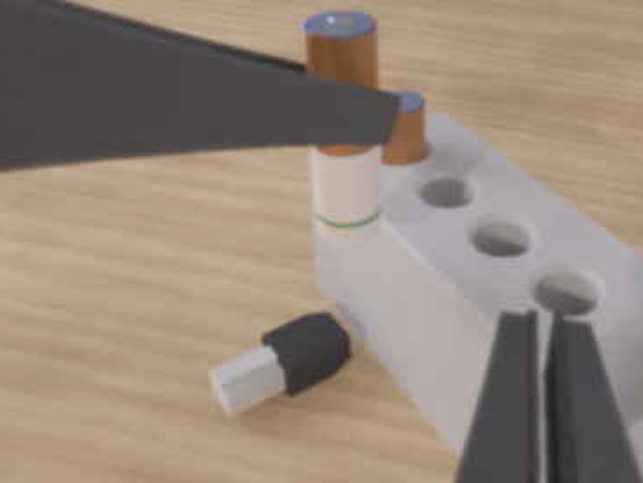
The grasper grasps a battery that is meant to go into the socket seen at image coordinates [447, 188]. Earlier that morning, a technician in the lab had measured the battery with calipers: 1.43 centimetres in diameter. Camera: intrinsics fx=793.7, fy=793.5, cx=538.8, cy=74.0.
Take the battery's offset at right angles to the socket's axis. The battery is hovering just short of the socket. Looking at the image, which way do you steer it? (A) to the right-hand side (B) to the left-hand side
A
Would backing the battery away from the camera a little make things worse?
No
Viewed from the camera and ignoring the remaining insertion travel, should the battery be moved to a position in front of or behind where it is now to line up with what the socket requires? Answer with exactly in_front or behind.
behind
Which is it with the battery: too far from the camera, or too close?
Too close to the camera, 32 mm.
